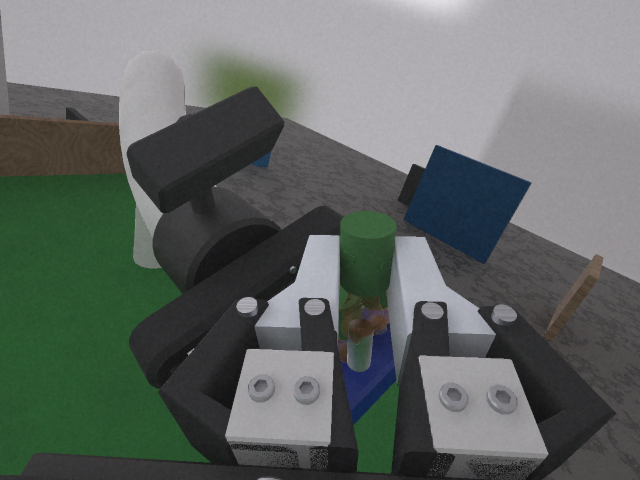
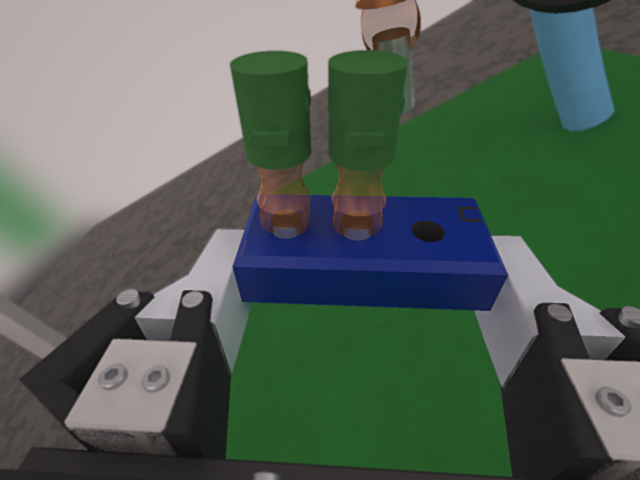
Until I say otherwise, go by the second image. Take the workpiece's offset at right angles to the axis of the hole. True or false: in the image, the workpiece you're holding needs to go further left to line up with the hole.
False
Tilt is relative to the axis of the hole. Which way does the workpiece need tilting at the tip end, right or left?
Left
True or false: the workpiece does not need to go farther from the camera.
True
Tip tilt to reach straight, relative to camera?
5.4° toward the camera.
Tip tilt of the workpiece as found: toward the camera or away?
As found, the tip is tilted 5.4° away from the camera.
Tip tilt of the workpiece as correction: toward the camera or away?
As correction, the tip should be tilted 5.4° toward the camera.
